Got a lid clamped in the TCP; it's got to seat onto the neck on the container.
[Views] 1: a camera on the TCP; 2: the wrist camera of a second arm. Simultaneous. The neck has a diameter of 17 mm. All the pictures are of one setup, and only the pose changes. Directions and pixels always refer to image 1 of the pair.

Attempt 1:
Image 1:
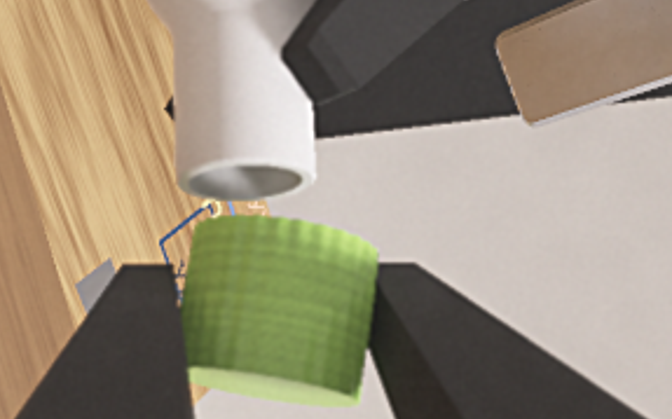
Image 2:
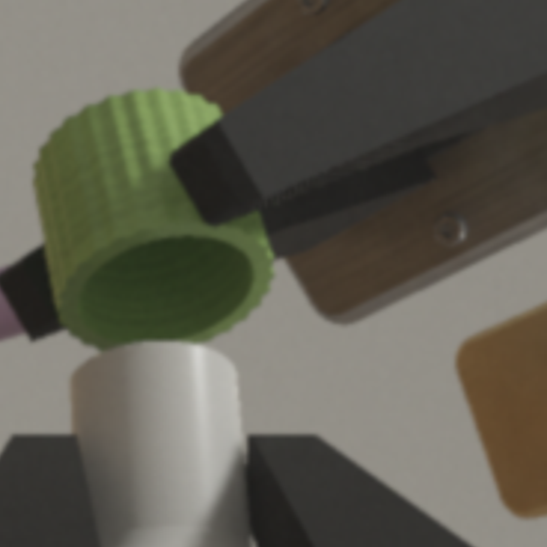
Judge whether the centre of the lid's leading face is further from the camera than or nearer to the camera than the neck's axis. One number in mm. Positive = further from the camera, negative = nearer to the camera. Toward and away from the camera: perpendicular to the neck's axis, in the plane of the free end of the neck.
+2.4

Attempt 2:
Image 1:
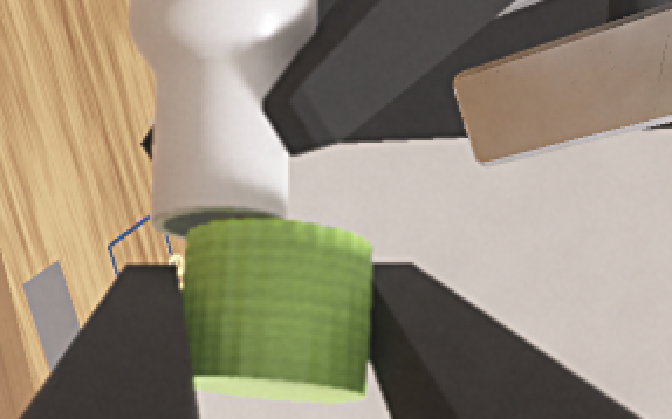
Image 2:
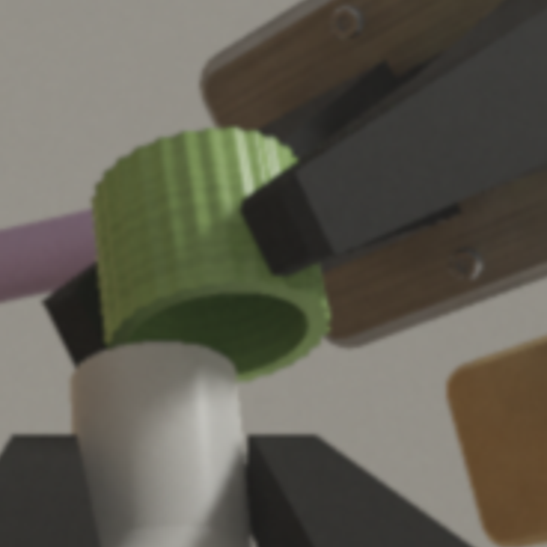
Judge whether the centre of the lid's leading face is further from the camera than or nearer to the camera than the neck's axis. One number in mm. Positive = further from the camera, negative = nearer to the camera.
-1.5

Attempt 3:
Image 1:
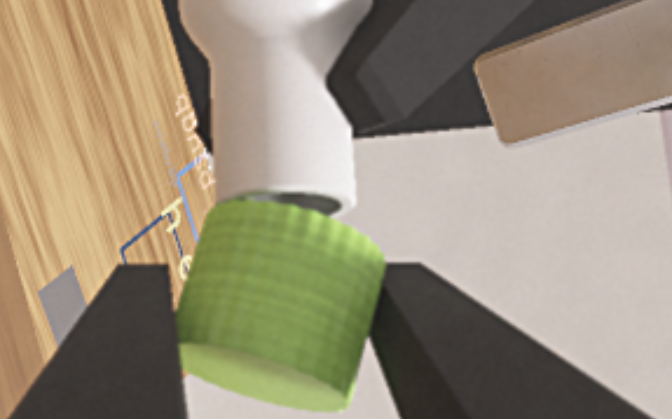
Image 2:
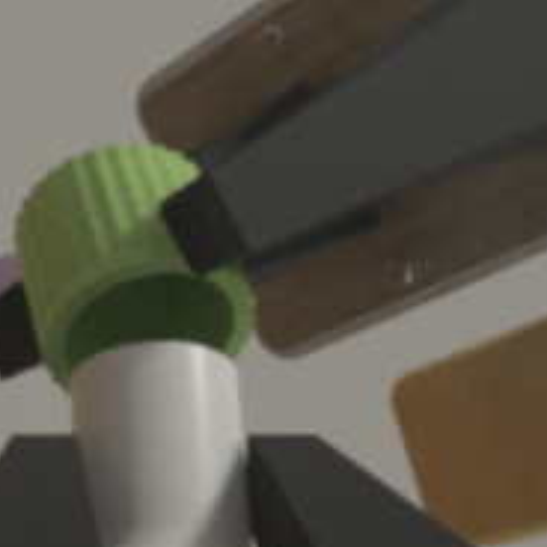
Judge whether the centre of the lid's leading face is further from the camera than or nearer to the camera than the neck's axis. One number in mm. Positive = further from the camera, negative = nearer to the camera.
+1.5

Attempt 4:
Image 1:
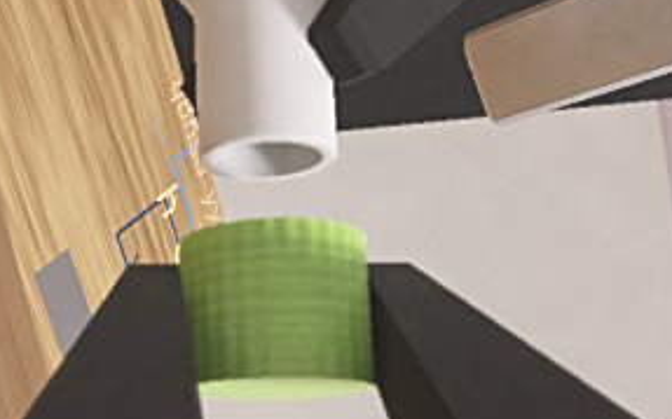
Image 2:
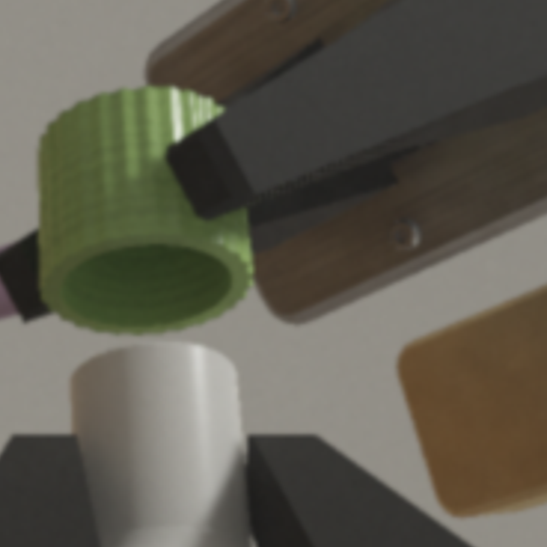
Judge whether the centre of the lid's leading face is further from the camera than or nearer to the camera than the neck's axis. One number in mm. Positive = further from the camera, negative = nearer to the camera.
0.0
